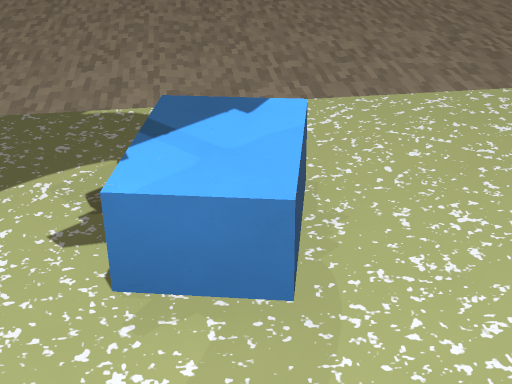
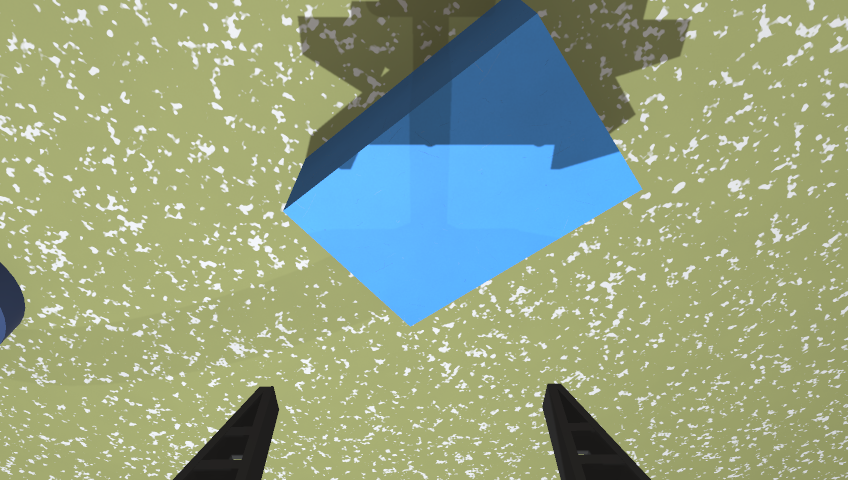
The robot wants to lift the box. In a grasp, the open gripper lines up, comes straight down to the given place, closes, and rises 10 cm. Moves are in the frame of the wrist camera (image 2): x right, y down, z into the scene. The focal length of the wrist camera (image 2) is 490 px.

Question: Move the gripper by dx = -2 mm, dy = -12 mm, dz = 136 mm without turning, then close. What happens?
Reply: It slips out as the fingers close.
